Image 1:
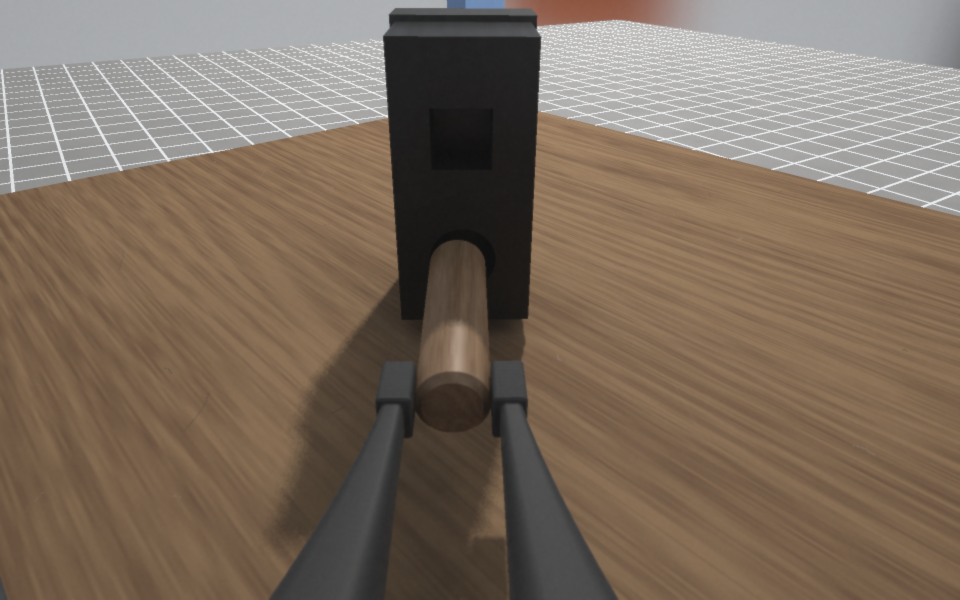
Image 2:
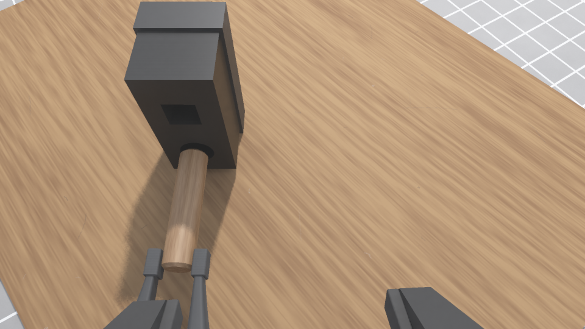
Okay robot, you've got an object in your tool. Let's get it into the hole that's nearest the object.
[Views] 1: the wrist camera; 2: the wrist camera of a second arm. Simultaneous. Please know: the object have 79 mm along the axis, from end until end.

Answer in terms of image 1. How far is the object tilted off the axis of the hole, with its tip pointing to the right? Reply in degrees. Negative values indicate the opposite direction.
0.0

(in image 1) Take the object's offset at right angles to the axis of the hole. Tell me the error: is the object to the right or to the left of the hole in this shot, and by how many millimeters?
To the left, 1.7 millimeters

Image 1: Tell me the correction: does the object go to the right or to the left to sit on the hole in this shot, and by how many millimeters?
To the right, 1.7 millimeters
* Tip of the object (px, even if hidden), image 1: [457, 262]
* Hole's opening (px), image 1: [462, 259]
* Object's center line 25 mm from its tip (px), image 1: [456, 298]
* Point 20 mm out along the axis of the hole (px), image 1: [462, 287]
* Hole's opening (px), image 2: [197, 151]
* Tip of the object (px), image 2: [194, 154]
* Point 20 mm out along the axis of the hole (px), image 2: [193, 177]
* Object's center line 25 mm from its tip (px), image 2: [189, 187]
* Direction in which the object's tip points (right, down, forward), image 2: [0.00, -0.87, 0.49]
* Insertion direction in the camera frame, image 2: [0.00, -0.87, 0.49]
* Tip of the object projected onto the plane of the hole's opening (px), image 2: [194, 151]
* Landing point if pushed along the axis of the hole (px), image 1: [457, 260]

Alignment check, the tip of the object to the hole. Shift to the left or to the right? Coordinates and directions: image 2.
Right

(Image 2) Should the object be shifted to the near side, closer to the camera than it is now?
Yes
